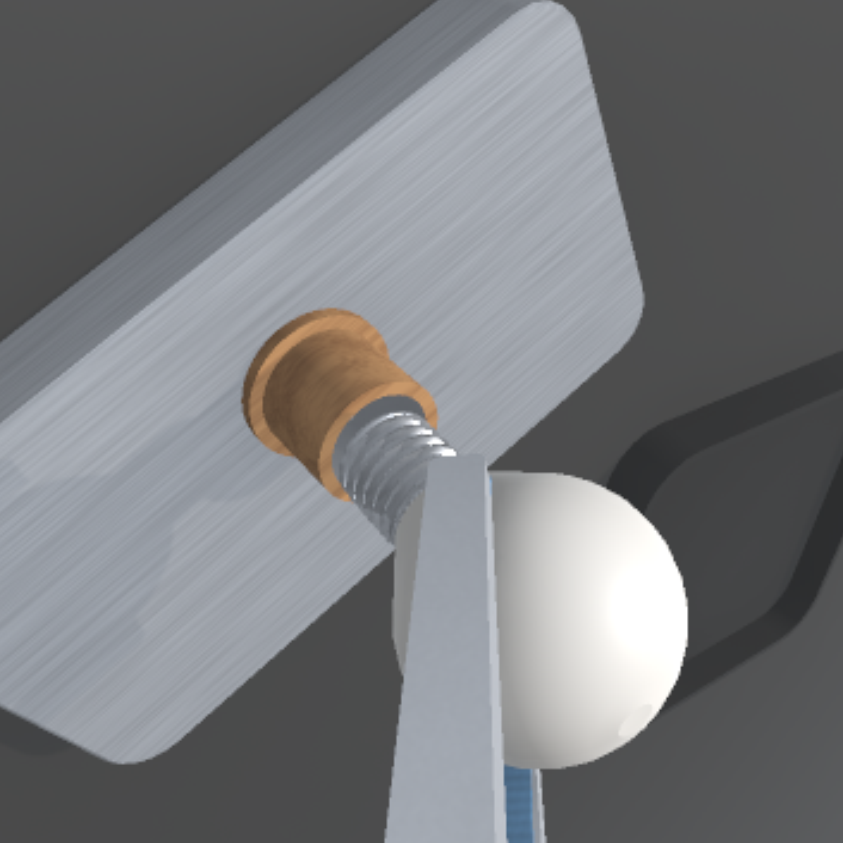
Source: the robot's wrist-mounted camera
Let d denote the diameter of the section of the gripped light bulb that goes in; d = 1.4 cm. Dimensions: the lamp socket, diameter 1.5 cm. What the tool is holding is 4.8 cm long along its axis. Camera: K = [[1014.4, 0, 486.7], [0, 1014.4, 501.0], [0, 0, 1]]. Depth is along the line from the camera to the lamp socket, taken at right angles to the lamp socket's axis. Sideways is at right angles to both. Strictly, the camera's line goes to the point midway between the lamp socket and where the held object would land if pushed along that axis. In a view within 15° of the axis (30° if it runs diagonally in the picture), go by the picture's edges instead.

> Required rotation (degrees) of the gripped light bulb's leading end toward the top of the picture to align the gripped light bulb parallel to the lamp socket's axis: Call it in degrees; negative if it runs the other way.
-2

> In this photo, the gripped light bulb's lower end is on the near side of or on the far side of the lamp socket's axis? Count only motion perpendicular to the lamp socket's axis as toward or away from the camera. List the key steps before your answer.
Leading end at (383, 454), lamp socket at (380, 443)
Gap along the axis ≈ 5.5 mm
Pushed straight in, it lands at (360, 432)
Its miss has a component of 22.5 px to the near side
Scale that way ≈ 5.08 px/mm
Offset = 22.5 / 5.08 = 4.4 mm
Final answer: near side

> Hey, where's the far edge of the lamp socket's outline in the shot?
(406, 468)

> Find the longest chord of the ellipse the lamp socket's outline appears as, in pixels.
112 px

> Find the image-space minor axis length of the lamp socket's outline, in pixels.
74 px

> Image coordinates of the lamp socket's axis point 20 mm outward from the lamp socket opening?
(469, 528)

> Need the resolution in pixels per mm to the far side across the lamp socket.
4.9

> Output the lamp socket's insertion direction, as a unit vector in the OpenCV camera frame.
[-0.61, -0.55, 0.57]

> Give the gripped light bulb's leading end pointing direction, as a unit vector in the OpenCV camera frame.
[-0.58, -0.58, 0.57]

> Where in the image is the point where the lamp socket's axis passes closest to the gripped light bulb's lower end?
(403, 465)
